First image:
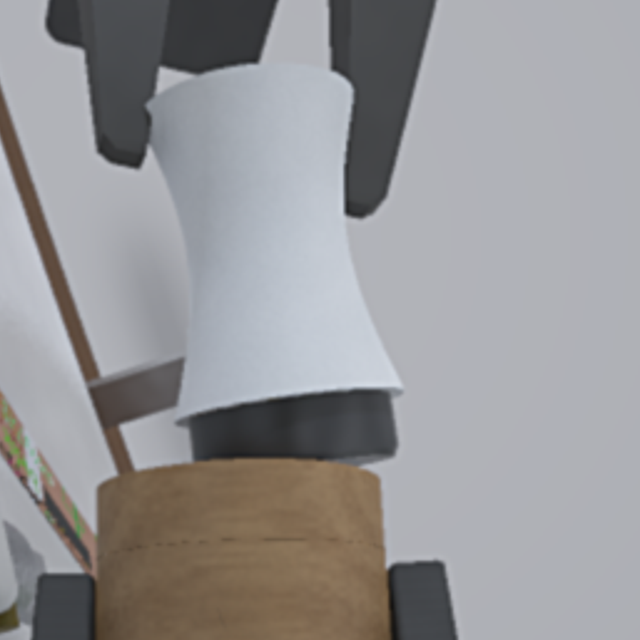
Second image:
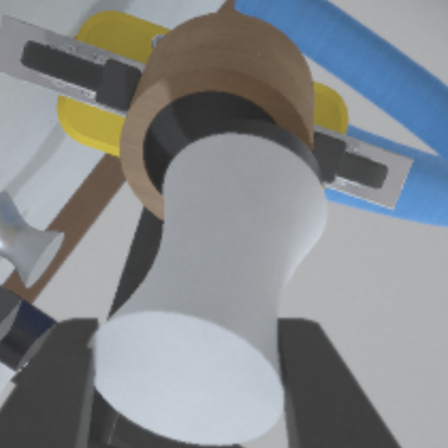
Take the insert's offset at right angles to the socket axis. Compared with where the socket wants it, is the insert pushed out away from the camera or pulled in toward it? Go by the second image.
Pushed out

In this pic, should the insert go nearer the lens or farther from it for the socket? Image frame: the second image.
Nearer

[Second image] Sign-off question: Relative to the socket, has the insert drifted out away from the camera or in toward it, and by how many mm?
Out away from the camera, 1.2 mm

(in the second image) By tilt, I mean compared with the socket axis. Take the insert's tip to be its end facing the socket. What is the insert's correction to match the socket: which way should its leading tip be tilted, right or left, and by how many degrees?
Left, 7 degrees

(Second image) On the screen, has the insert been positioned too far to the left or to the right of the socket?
It has been positioned too far to the right.

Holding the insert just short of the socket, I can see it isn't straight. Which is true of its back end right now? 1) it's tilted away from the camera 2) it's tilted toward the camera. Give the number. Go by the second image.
1

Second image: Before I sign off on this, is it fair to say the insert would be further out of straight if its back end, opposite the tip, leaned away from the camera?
Yes

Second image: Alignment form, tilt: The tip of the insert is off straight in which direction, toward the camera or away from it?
The tip is off straight by 7° toward the camera.
